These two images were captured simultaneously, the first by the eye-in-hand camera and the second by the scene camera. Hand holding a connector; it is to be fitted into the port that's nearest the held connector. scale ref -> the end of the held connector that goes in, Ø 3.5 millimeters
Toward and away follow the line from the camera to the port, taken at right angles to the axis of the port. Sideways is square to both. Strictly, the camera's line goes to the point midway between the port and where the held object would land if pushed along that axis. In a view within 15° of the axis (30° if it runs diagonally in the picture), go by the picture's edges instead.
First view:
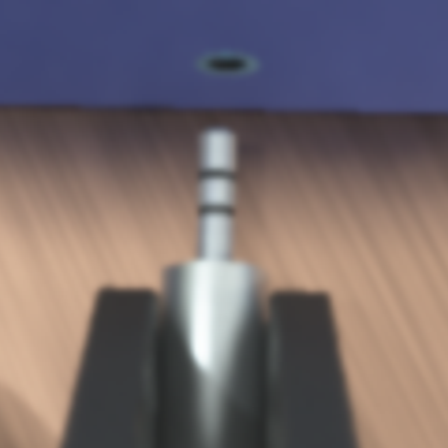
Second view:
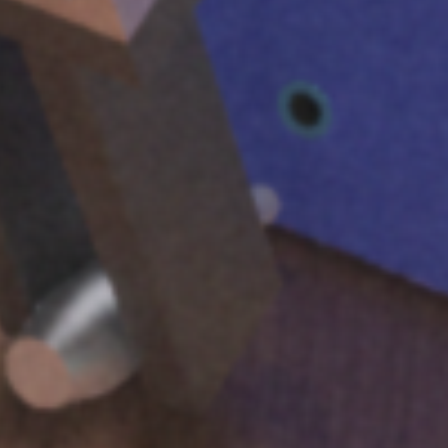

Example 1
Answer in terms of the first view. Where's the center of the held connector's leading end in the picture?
[217, 131]
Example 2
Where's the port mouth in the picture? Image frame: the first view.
[227, 64]
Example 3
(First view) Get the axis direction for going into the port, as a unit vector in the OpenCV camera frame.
[0.02, -0.97, 0.23]
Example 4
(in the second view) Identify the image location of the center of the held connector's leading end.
[266, 200]
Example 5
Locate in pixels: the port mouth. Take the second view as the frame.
[304, 109]
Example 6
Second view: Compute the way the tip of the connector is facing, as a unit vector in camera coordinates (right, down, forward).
[0.48, -0.32, 0.82]
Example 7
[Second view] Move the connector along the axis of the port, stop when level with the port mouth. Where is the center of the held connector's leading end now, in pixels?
[286, 184]
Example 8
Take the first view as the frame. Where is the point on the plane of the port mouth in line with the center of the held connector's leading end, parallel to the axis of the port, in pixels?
[218, 94]
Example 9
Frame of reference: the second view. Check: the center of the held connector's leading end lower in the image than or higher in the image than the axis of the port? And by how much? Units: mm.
Lower, 4.6 mm
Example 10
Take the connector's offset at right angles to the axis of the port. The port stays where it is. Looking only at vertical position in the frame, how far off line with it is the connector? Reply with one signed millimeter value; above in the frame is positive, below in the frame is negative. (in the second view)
-4.6 mm
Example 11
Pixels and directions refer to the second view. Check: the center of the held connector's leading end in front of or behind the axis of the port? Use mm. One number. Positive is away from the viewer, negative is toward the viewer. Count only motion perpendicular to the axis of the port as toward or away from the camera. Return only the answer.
7.3
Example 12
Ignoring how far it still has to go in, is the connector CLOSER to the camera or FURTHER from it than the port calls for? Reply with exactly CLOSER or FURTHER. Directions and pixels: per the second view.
FURTHER
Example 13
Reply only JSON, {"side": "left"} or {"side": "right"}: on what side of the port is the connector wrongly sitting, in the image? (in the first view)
{"side": "left"}
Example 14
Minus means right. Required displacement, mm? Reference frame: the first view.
-0.8 mm
